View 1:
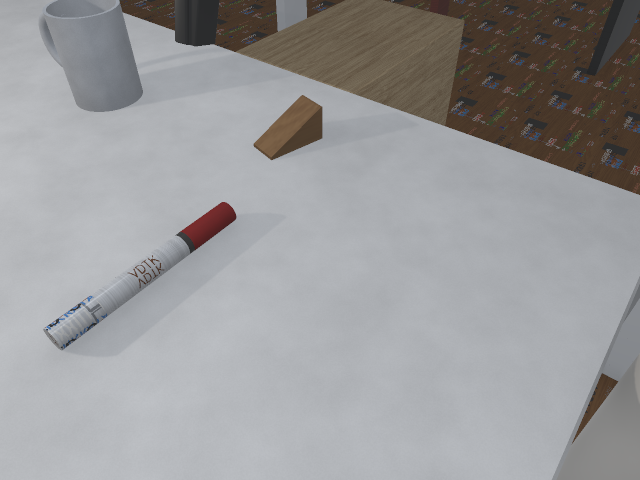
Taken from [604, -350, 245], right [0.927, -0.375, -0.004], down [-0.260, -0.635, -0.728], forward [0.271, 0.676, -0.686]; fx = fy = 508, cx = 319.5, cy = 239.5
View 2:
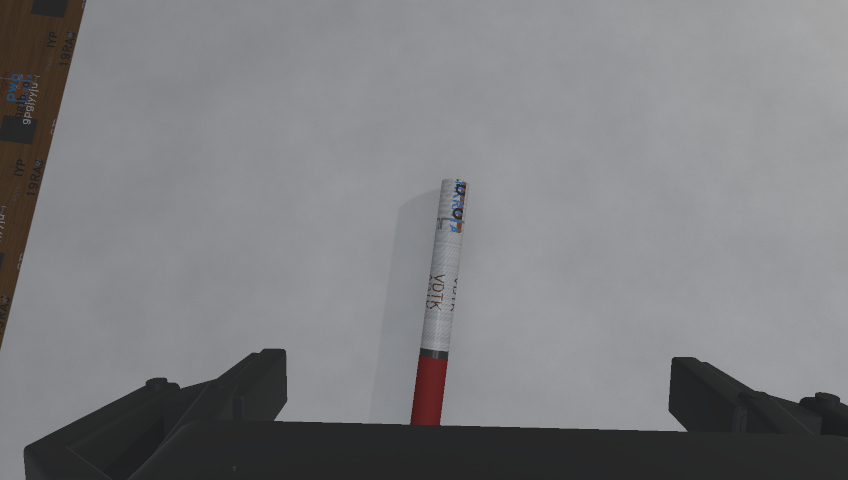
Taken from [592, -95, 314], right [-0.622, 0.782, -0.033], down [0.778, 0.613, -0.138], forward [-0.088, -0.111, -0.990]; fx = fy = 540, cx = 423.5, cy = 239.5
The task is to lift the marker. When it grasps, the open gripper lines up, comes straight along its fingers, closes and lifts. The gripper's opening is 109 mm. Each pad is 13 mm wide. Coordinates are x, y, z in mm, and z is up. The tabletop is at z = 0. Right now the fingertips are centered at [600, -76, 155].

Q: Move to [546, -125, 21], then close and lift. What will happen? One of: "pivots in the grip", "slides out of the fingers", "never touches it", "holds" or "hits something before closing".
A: never touches it

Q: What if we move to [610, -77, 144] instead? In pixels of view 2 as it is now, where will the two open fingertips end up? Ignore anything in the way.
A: [274, 394] and [633, 403]

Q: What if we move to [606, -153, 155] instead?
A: [85, 227] and [443, 231]

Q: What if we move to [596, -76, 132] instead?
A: [314, 357] and [647, 365]

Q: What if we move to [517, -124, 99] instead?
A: [367, 125] and [633, 126]

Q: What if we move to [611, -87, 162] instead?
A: [223, 383] and [622, 392]

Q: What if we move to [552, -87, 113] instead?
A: [381, 241] and [675, 245]

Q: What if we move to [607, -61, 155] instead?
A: [311, 428] and [699, 438]

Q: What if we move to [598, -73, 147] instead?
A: [307, 372] and [671, 380]
